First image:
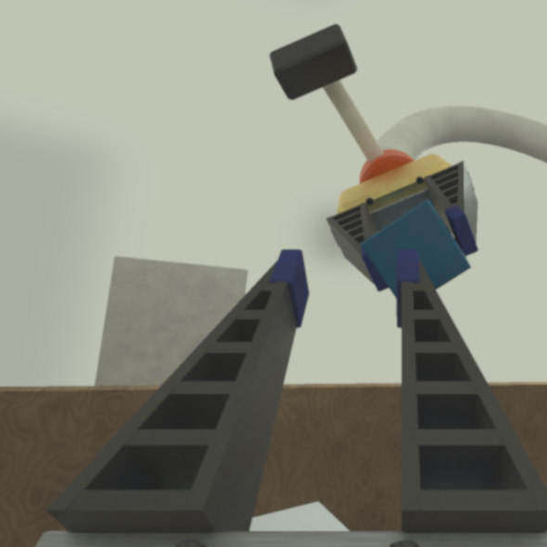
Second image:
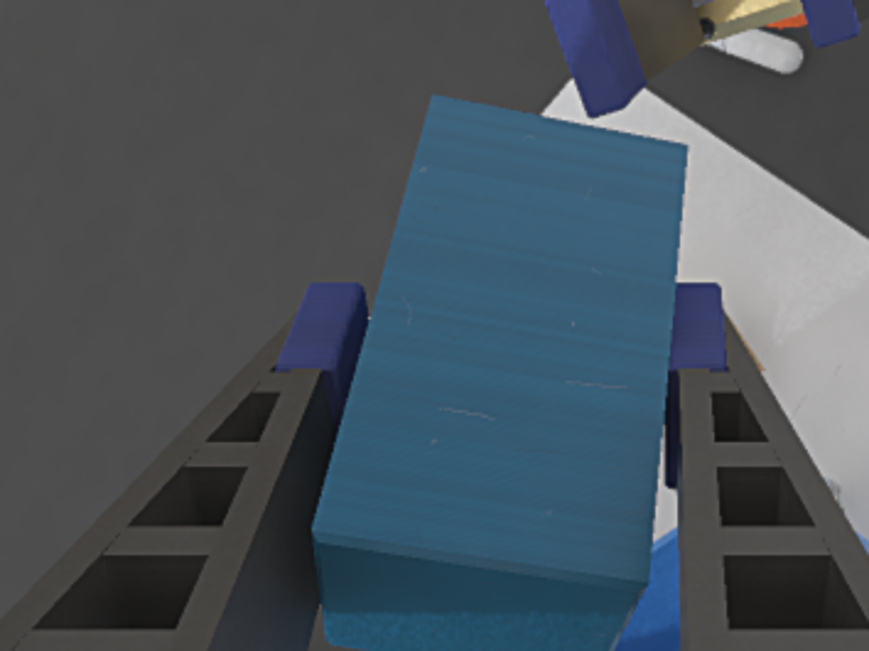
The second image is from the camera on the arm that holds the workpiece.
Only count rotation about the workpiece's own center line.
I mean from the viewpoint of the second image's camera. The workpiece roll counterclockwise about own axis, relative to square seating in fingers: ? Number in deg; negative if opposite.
-11

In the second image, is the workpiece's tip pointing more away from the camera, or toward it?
away
